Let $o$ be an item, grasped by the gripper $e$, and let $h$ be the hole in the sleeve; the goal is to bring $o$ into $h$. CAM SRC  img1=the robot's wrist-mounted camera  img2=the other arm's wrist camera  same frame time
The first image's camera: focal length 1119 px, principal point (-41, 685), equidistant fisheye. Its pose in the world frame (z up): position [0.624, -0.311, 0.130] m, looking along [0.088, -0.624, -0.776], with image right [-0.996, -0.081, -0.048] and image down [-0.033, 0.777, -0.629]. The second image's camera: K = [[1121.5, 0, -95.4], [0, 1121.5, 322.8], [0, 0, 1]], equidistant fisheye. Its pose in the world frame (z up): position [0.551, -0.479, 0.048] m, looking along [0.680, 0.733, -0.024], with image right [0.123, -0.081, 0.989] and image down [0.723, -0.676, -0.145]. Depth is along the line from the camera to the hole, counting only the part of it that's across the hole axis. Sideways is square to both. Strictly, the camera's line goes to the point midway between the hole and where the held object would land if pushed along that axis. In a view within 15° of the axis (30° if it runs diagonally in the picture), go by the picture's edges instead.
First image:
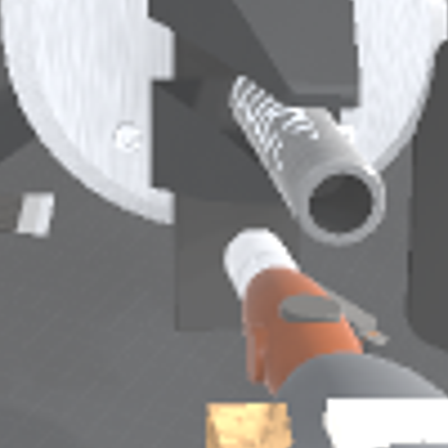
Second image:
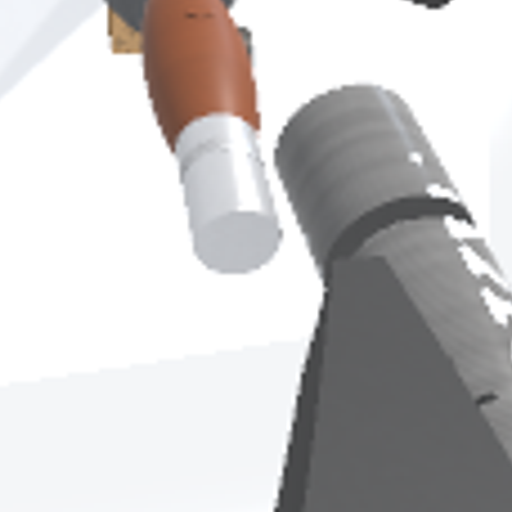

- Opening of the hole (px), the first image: (341, 204)
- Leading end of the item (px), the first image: (254, 257)
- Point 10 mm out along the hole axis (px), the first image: (367, 243)
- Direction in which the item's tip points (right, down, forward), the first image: [0.03, -0.67, 0.74]
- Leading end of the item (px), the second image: (238, 243)
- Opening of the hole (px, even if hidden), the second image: (344, 142)
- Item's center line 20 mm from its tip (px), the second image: (201, 86)
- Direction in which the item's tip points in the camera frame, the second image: [-0.06, 0.73, -0.68]
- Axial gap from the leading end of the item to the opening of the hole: 0 mm
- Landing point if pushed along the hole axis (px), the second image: (239, 247)
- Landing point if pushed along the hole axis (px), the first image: (254, 255)
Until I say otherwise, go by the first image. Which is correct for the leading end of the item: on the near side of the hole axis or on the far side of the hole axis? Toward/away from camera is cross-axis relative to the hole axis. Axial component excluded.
Far side
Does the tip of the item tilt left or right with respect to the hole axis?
Left
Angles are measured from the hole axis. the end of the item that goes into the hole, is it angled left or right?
left
